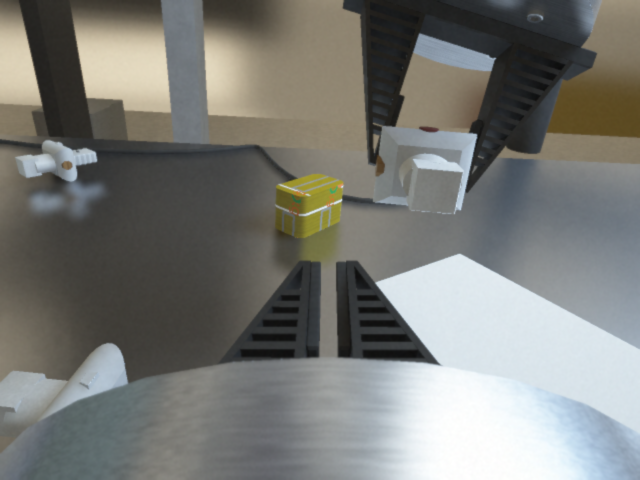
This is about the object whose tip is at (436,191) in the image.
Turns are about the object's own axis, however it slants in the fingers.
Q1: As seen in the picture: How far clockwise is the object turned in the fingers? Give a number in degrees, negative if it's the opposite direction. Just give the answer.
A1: -12

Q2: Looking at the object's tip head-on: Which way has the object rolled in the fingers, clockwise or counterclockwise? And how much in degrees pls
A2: Counterclockwise, 12 degrees
